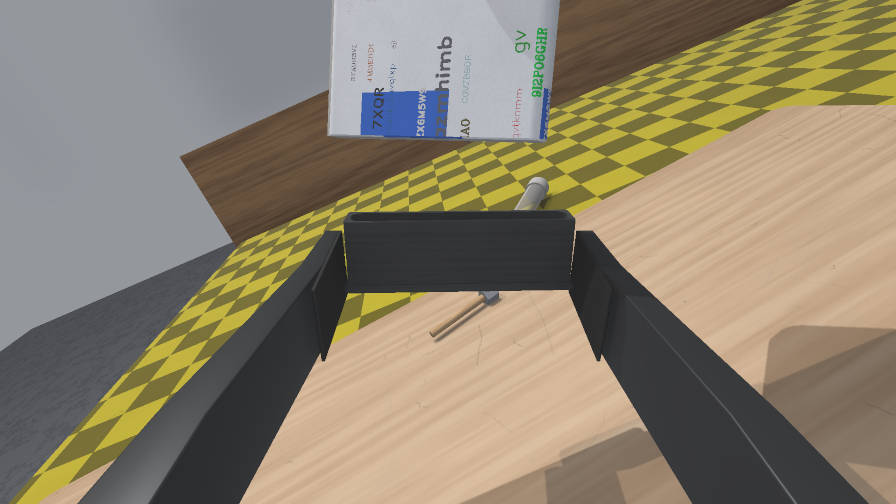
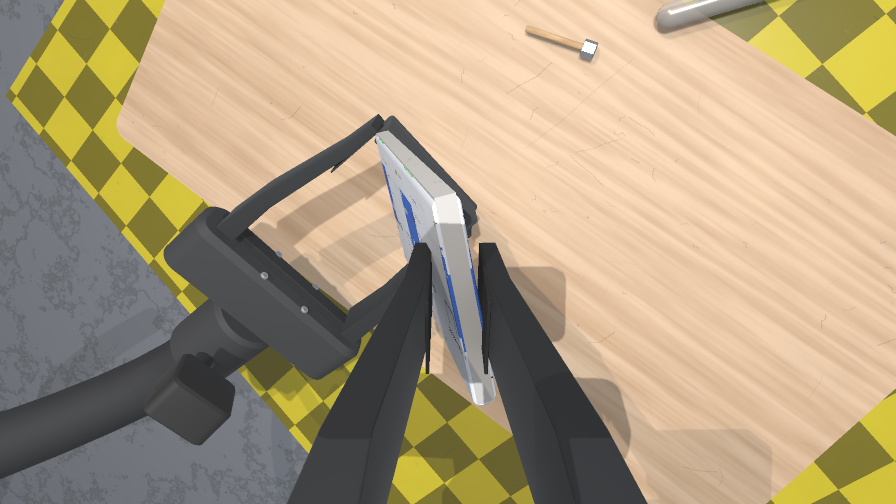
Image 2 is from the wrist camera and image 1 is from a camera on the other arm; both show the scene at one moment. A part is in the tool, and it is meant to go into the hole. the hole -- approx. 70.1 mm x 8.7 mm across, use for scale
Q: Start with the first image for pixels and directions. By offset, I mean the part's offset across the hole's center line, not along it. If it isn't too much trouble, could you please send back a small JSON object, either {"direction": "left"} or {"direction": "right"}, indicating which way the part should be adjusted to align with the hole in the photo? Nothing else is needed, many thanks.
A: {"direction": "right"}
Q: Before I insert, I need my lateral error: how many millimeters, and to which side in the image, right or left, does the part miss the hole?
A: 9.6 mm, left
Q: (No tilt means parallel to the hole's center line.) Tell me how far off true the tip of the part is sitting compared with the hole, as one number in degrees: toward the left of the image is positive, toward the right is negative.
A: 4°
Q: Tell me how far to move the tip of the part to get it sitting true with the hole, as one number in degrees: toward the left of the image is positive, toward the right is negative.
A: -4°
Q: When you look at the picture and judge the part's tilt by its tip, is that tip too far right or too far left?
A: The tip is too far left.
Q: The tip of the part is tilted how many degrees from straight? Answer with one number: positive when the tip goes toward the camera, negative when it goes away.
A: +13°
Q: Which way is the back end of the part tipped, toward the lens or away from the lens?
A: Away from the lens
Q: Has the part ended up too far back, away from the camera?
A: No
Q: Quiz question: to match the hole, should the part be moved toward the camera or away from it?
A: Away from it
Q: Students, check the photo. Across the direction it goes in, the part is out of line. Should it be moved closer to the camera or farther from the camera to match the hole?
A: Farther
